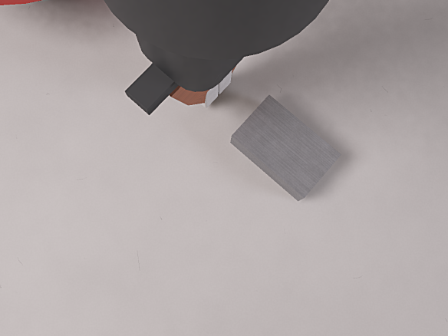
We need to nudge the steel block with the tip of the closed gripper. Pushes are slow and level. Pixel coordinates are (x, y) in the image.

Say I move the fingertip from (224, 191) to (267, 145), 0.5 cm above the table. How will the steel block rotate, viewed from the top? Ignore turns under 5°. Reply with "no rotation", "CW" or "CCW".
CW
